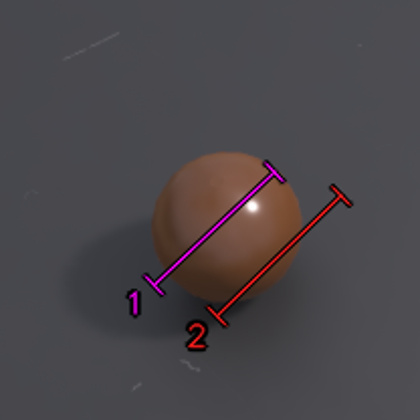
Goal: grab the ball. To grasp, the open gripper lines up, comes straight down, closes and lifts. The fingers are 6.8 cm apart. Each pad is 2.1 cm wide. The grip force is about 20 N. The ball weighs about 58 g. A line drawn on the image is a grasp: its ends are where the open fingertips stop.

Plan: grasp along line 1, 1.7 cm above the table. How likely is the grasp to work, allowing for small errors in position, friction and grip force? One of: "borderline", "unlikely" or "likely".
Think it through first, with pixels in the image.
Open fingertips: (154, 285) and (274, 172)
Way in: clear.
The fingers overlap it by 4.0 cm from their tips.
Width at the pads: 5.6 cm
Once gripped, the pads press on it head-on.
Weight: about 58 g
Center of mass: (227, 226), 1.0 cm horizontally from the middle of where it's gripped
The pads can hold that.
Answer: likely
